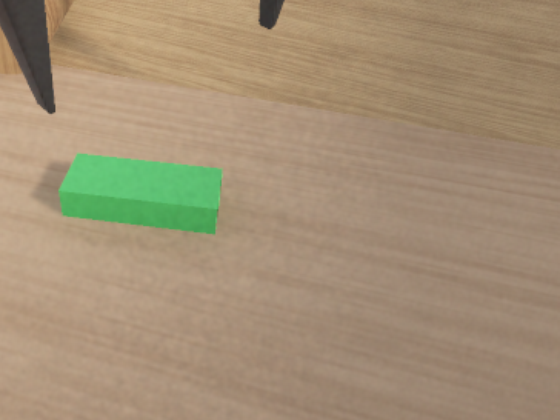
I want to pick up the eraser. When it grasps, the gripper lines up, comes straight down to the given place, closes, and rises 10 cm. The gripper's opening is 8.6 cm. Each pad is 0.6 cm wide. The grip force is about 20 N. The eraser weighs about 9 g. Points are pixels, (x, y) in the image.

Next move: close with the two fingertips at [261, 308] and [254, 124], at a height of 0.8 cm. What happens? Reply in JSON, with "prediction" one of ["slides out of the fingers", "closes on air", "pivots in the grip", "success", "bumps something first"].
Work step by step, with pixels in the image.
Way in: clear.
Between the pads: nothing. They close 0.9 cm to the side of it.
Answer: {"prediction": "closes on air"}
